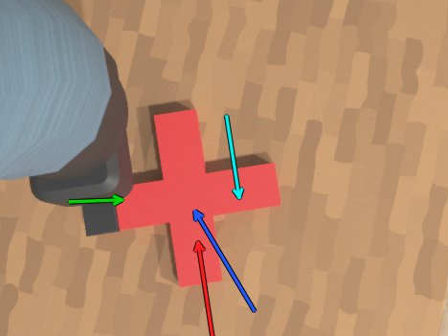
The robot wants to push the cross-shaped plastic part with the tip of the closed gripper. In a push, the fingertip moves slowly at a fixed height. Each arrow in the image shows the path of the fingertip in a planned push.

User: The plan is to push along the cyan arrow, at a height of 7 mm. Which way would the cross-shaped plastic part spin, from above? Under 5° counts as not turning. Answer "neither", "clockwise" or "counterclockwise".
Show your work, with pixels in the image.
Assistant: The push goes from [226, 116] to [239, 197].
In the image, it goes mostly down.
The center of mass is at [188, 198].
The push's line passes right of the center of mass.
Pushing down, right of the center of mass, turns it clockwise.
Answer: clockwise
